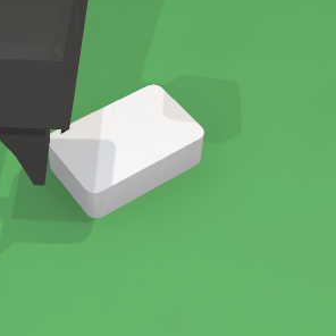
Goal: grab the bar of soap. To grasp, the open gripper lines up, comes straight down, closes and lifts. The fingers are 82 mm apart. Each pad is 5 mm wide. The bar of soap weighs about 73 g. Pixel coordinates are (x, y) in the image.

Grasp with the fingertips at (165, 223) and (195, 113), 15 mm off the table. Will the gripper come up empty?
Yes
